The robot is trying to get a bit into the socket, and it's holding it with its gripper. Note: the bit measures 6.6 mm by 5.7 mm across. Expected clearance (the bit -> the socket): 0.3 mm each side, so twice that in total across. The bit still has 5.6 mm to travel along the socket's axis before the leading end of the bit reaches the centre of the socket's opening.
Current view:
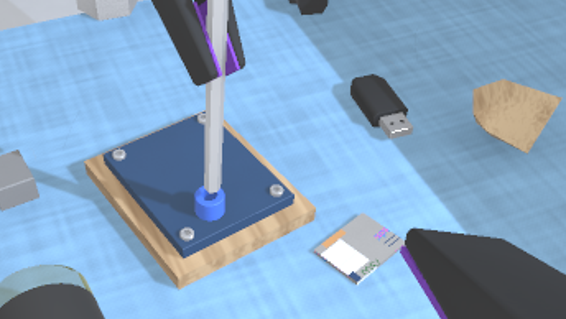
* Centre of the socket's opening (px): x=209, y=194
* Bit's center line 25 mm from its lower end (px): x=213, y=139
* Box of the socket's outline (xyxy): [201, 189, 217, 200]
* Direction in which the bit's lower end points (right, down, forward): [-0.03, 0.62, 0.78]
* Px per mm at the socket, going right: 2.4
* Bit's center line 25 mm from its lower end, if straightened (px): x=211, y=139
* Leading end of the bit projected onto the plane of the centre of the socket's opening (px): x=212, y=198
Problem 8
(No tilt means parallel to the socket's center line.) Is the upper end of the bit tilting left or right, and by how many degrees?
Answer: Right, 2 degrees
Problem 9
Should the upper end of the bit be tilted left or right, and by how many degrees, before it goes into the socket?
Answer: Left, 2 degrees
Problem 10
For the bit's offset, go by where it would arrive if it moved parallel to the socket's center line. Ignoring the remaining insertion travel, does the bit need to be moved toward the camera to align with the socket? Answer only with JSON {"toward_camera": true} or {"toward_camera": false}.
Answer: {"toward_camera": false}
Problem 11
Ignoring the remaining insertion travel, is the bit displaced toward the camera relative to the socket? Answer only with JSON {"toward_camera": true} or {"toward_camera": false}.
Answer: {"toward_camera": true}
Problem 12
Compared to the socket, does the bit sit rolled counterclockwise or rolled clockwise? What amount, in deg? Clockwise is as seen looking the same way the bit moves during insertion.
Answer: Hard to tell from this view: somewhere between 30° clockwise and 4° counterclockwise. I'd look again from closer, or from another side.
